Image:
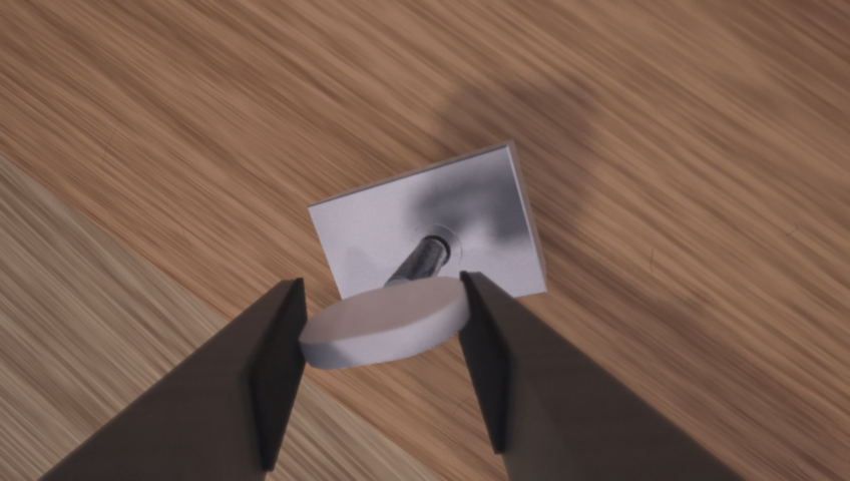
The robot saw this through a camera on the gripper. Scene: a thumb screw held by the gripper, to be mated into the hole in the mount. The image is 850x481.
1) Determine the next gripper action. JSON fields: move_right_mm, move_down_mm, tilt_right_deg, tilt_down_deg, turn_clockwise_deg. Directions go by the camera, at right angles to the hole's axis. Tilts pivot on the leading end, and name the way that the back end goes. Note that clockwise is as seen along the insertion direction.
{"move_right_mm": 0.1, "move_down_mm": 0.1, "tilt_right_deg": 0, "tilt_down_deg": 0, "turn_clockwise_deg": 0}
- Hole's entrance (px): (433, 251)
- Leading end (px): (431, 253)
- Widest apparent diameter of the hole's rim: 33 px
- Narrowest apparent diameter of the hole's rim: 30 px
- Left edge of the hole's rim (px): (417, 250)
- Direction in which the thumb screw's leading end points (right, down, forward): [0.24, -0.29, 0.93]
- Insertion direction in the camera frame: [0.25, -0.29, 0.93]
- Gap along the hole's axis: 2.3 mm
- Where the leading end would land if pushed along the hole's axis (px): (433, 251)
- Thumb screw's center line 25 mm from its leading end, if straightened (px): (409, 282)
